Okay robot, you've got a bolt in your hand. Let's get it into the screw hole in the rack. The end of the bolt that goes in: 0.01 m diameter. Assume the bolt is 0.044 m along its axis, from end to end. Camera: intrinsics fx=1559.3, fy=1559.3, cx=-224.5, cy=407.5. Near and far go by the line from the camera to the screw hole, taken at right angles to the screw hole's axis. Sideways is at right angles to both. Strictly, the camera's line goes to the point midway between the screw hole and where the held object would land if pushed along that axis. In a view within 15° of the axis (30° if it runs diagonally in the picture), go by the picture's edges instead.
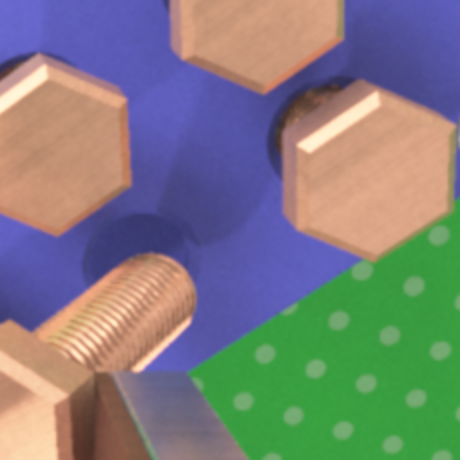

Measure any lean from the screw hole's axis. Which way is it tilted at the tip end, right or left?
right
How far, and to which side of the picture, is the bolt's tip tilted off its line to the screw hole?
25° to the right
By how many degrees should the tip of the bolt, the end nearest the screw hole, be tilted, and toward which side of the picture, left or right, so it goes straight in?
25° to the left
